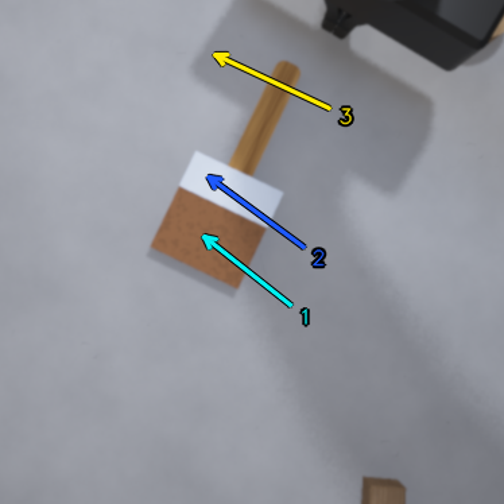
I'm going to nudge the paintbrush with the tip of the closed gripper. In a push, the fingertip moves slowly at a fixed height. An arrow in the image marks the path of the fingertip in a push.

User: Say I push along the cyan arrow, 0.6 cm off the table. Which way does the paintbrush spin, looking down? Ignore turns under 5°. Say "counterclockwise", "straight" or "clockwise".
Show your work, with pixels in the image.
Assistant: The push goes from (290, 304) to (204, 236).
In the image, it goes mostly left.
The center of mass is at (231, 188).
The push's line passes below the center of mass.
Pushing left, below the center of mass, turns it clockwise.
Answer: clockwise
